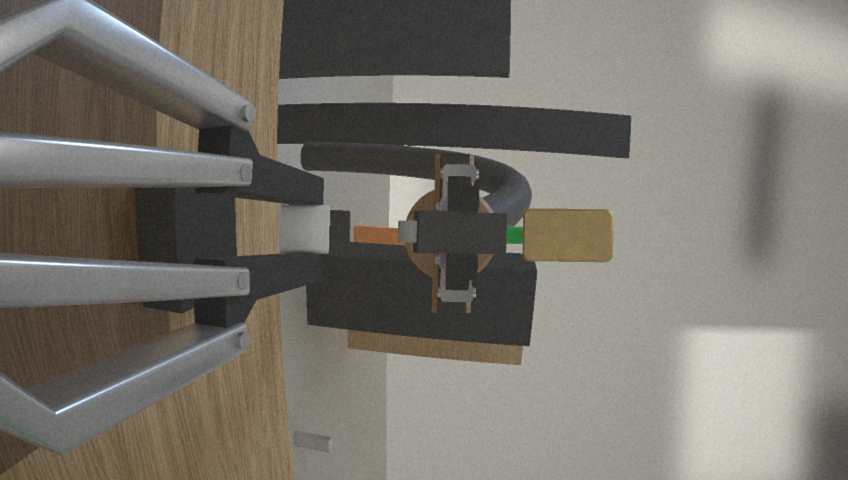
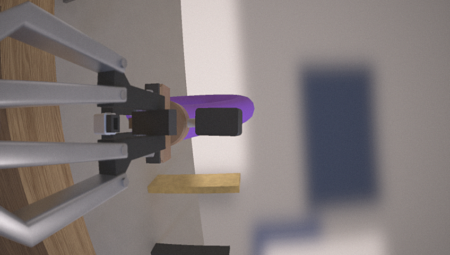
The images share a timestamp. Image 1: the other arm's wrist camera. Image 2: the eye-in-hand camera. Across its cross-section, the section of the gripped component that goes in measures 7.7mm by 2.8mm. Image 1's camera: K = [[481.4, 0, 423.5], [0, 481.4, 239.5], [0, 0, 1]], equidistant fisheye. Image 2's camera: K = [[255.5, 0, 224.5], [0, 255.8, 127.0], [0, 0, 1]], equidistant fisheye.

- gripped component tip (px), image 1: (398, 231)
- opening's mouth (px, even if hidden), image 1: (348, 230)
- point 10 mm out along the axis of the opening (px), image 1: (377, 230)
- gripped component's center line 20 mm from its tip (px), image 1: (451, 232)
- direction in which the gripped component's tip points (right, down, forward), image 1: [-0.96, -0.02, -0.27]
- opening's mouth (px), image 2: (115, 123)
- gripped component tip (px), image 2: (130, 123)
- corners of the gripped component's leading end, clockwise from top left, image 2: (128, 117), (131, 117), (131, 128), (128, 128)
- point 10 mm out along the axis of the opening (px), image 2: (123, 123)
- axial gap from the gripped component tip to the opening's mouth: 18 mm
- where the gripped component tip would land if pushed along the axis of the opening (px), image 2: (115, 123)
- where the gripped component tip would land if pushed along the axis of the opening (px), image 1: (348, 230)
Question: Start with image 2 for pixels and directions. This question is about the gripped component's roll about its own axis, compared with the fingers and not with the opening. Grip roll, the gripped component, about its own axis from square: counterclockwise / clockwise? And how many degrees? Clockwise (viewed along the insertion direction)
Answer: Unclear from this view: probably between 13.0° clockwise and 16.0° counterclockwise. A closer look or another angle would help.
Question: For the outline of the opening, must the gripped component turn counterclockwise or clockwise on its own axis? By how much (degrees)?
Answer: Hard to tell from this view: somewhere between 18.0° clockwise and 10.0° counterclockwise. I'd look again from closer, or from another side.
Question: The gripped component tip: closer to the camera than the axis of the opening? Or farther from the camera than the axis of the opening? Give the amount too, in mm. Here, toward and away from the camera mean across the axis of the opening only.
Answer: 0 mm
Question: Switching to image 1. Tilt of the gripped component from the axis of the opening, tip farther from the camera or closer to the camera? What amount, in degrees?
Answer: 0.0°
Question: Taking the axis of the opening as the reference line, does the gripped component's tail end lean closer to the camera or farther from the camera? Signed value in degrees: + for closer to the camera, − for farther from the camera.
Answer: 0.0
